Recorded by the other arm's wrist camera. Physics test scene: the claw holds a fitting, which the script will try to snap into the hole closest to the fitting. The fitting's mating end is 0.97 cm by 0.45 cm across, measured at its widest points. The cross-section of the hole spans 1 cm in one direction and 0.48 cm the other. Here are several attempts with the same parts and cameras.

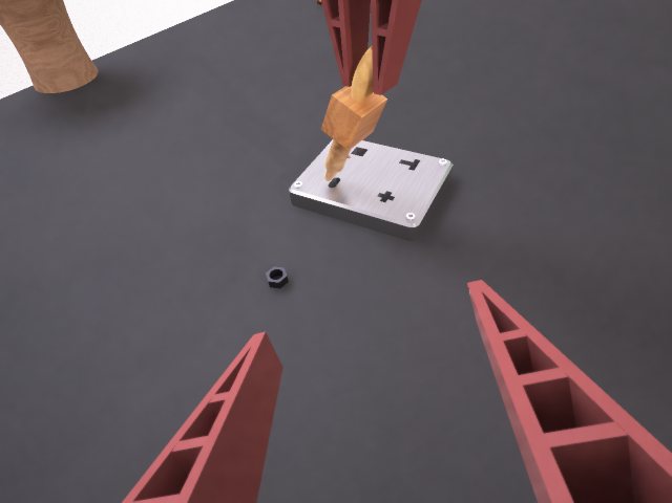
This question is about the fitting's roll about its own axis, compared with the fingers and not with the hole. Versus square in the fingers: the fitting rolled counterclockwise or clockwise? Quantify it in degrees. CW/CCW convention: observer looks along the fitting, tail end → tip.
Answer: counterclockwise, 1°

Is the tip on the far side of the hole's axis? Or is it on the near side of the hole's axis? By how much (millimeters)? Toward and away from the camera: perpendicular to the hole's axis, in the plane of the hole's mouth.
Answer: far side, 1 mm

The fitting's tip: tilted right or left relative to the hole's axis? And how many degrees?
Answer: left, 19°
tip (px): (329, 177)

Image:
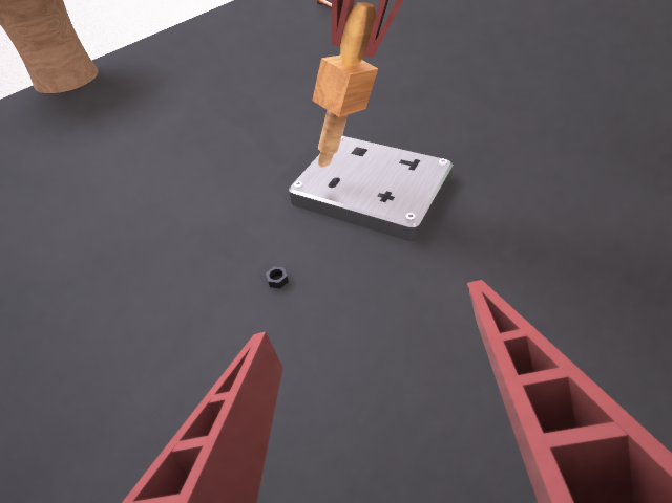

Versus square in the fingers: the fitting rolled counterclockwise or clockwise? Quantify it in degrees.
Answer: clockwise, 28°

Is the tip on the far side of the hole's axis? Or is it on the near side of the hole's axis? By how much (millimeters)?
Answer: far side, 1 mm

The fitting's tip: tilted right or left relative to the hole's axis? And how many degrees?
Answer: left, 18°
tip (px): (324, 164)

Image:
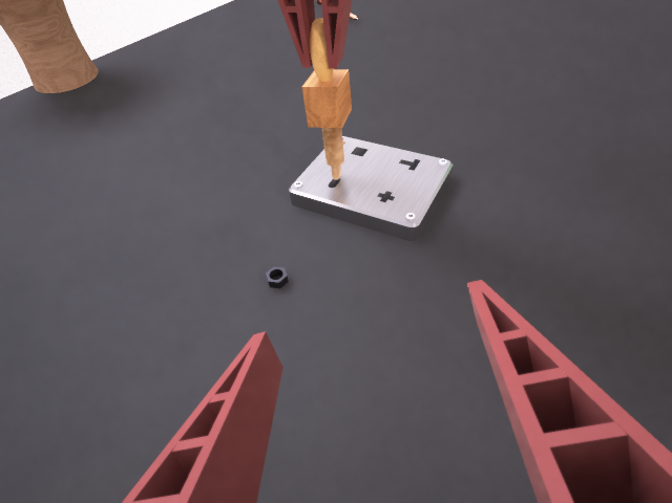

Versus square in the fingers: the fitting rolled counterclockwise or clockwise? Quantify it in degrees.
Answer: 0°

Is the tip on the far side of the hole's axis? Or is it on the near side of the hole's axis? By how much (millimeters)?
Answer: far side, 3 mm

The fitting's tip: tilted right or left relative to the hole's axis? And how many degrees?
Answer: right, 1°
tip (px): (337, 176)

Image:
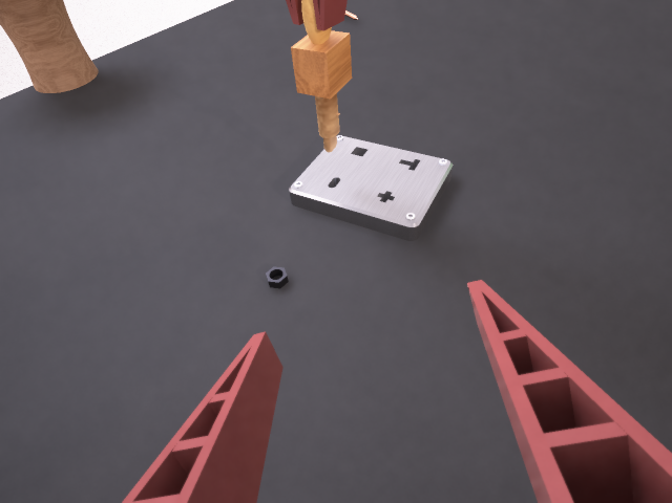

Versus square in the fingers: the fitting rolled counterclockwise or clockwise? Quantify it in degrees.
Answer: counterclockwise, 11°

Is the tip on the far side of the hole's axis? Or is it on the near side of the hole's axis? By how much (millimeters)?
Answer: 0 mm

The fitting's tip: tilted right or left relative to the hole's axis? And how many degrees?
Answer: 0°
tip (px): (331, 148)
